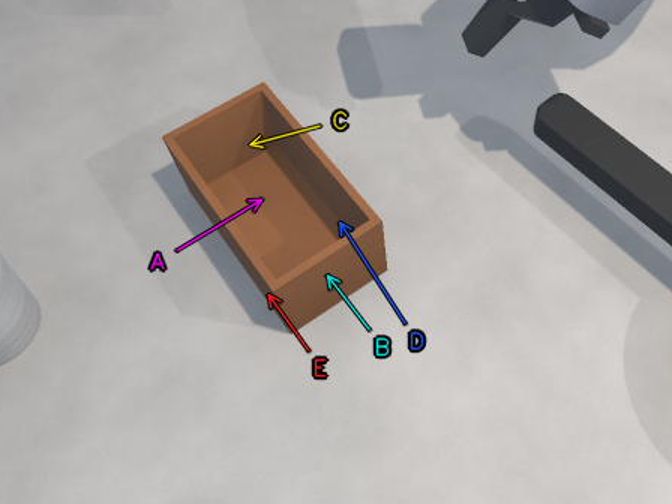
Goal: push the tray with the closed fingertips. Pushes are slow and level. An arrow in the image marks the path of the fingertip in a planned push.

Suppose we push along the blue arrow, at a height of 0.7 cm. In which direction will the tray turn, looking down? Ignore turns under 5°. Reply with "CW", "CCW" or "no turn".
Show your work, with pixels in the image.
The push goes from [405, 323] to [340, 222].
In the image, it goes mostly up.
The center of mass is at [278, 209]. Projected to the push's height, it's at [283, 223].
The push's line passes right of the center of mass.
Pushing up, right of the center of mass, turns it counterclockwise.
Answer: CCW
